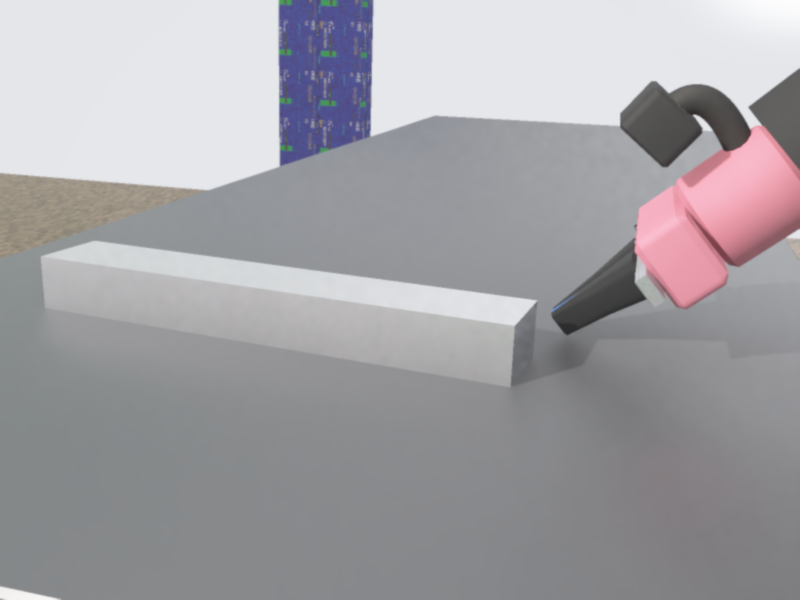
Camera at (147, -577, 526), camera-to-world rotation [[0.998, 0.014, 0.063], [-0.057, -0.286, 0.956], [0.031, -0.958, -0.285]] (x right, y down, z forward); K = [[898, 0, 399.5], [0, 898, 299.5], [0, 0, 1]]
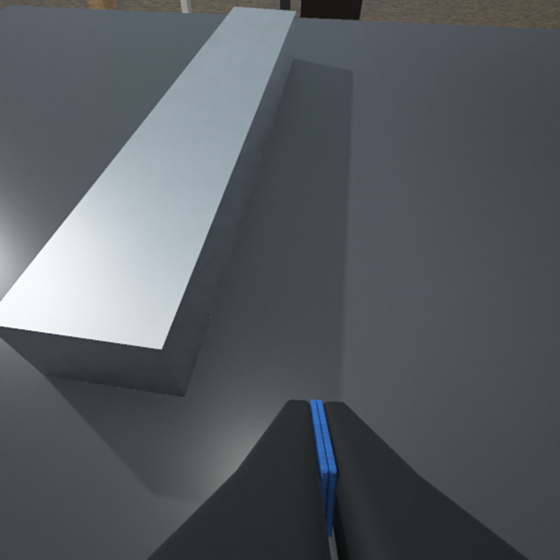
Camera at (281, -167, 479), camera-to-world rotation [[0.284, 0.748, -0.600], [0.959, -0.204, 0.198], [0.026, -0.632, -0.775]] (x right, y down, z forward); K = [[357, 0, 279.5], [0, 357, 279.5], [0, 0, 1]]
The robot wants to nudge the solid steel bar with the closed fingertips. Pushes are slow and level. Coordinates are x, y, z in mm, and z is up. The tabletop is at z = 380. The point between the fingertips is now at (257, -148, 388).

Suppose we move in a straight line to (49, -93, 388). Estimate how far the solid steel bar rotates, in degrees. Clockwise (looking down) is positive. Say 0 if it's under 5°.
0
